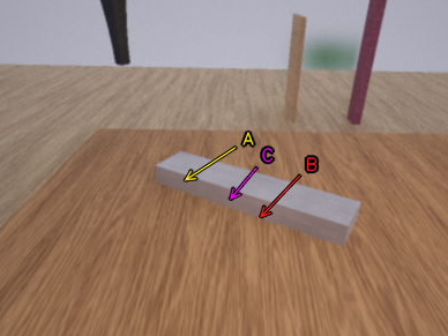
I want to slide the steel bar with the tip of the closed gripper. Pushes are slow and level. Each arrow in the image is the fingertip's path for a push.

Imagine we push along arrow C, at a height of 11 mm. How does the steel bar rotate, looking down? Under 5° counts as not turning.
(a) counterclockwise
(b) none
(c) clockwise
a
